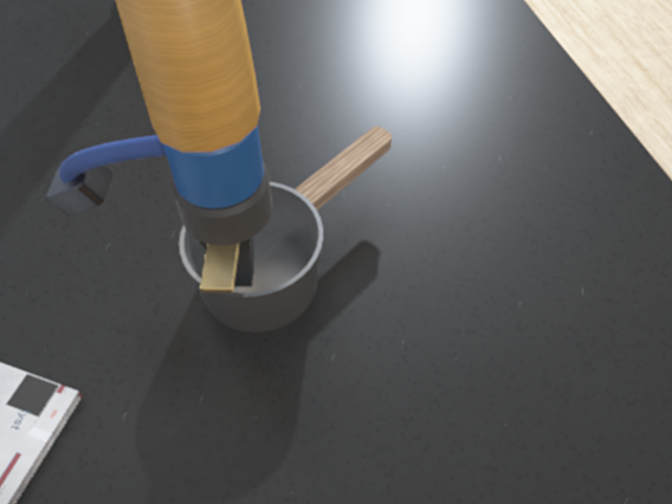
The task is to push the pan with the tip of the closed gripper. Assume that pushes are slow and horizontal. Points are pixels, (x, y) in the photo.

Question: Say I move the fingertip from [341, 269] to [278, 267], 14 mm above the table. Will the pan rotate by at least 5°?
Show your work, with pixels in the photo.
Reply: In the photo, it goes mostly left.
The center of mass is at [263, 257]. Projected to the push's height, it's at [264, 266].
The push's line passes through the center of mass.
Pushing left, through the center of mass, slides it with almost no turn.
Answer: No.
